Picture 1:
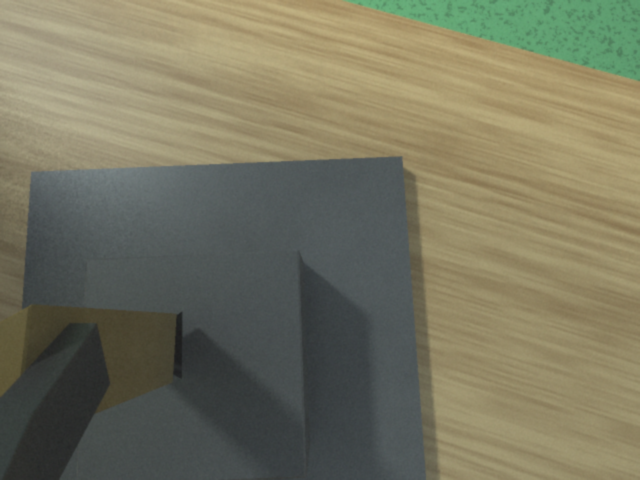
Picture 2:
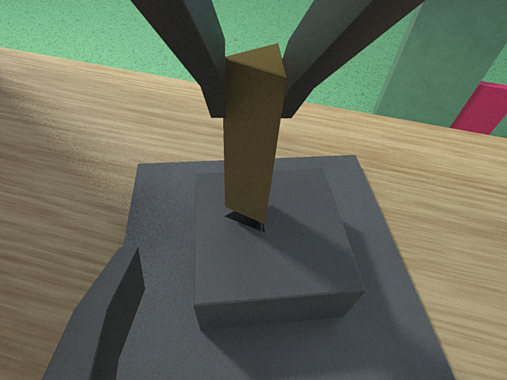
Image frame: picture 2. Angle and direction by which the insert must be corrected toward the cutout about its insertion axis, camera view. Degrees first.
2.3° counterclockwise
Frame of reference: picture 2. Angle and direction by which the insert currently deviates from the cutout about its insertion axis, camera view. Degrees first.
2.3° clockwise
